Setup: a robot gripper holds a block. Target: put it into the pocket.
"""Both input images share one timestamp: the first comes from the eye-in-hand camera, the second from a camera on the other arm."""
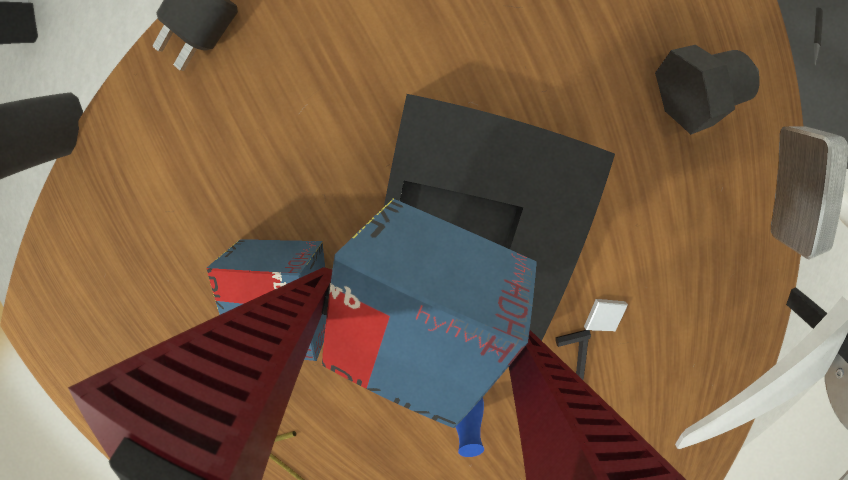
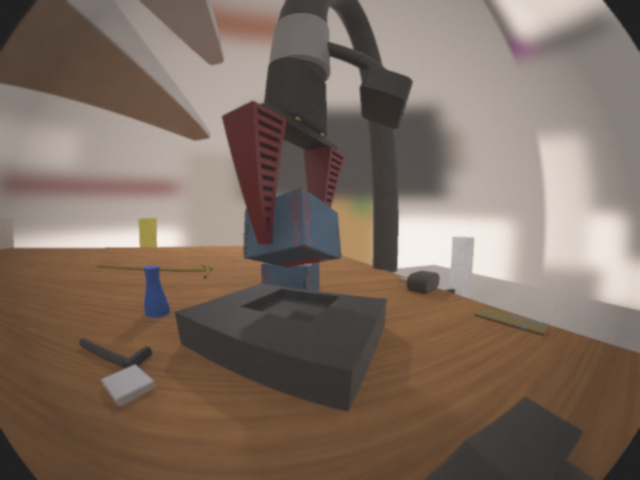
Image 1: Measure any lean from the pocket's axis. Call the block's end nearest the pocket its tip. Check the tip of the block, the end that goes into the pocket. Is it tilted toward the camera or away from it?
Toward the camera
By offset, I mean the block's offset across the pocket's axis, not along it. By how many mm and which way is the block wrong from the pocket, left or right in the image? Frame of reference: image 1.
5.6 mm left
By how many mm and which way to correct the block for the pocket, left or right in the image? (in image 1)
5.6 mm right
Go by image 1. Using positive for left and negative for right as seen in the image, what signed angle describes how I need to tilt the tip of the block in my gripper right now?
20°
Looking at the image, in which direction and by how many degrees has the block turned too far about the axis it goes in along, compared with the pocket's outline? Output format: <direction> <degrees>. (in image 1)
clockwise 6
